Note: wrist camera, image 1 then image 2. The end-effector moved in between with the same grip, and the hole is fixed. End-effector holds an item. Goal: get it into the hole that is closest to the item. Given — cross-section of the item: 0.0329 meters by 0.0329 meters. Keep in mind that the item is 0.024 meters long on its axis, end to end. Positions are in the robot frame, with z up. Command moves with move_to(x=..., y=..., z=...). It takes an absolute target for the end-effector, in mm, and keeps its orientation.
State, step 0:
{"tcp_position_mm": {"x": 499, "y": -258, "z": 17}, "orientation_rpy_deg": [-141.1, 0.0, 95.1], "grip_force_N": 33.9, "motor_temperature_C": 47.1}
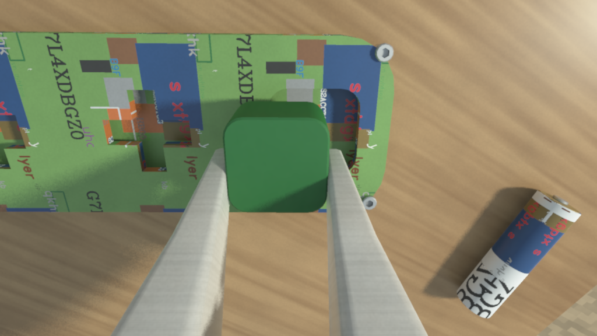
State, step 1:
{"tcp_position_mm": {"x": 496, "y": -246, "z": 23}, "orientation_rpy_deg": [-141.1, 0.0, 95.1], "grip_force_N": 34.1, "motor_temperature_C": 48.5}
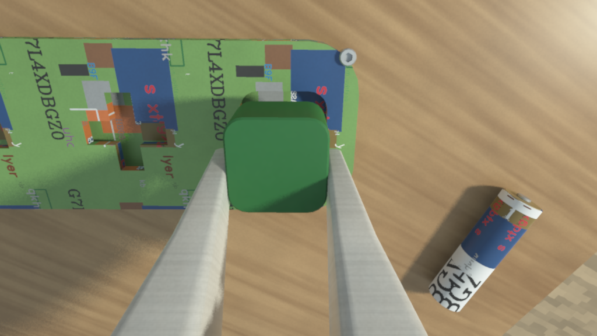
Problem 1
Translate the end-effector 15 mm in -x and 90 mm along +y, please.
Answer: move_to(x=481, y=-156, z=23)
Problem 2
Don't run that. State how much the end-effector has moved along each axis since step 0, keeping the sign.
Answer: {"x": -3, "y": 12, "z": 6}
